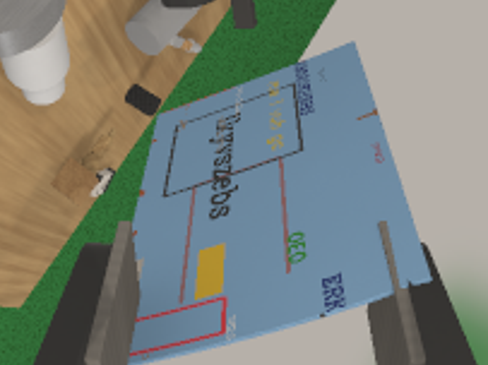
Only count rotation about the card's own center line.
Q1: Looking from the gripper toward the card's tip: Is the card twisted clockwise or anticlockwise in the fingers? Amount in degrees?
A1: 23 degrees anticlockwise
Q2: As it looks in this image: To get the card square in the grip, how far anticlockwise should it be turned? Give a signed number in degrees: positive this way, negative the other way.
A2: -23
